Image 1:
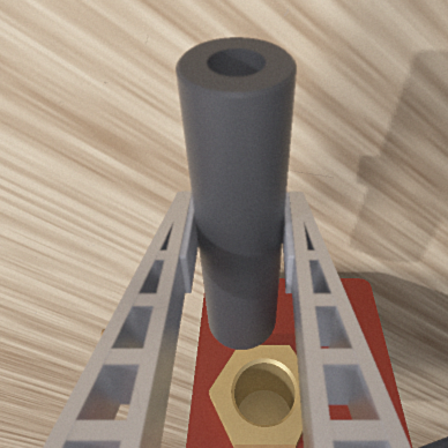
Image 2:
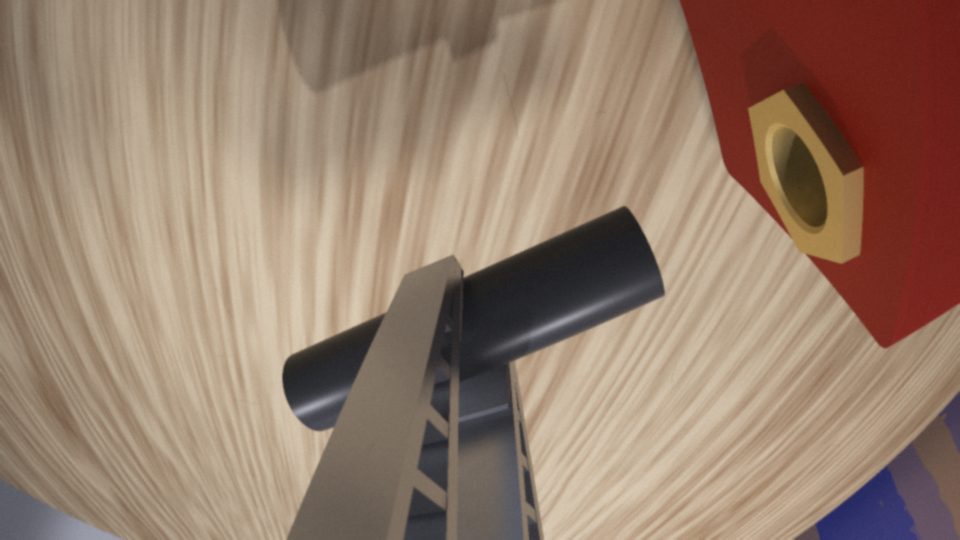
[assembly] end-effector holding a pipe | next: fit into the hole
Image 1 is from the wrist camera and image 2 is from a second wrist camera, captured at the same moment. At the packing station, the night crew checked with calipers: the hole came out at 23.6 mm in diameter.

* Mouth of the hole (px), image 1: [264, 390]
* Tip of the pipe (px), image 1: [242, 316]
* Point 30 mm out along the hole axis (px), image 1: [265, 349]
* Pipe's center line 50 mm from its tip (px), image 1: [240, 220]
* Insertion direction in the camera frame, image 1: [0.00, 0.79, 0.61]
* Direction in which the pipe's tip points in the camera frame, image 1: [-0.01, 0.74, 0.67]
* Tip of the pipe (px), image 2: [643, 251]
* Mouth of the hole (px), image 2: [794, 179]
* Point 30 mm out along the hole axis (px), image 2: [679, 227]
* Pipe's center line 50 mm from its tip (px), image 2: [452, 334]
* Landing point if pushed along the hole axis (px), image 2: [781, 193]
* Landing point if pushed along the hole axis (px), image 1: [244, 372]
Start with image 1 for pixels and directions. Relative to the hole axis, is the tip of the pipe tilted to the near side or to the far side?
Far side
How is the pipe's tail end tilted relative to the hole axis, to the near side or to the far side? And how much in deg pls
Near side, 4.6°
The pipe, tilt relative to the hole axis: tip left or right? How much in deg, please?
Left, 0.6°
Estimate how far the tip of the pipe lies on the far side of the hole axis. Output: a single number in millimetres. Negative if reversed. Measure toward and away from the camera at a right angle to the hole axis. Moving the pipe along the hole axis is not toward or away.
7.2
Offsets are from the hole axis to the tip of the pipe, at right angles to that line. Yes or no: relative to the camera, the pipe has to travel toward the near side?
Yes
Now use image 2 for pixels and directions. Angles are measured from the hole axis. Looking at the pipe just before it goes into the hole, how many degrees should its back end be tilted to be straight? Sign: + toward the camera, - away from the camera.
-4.0°
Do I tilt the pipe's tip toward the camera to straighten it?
Yes.
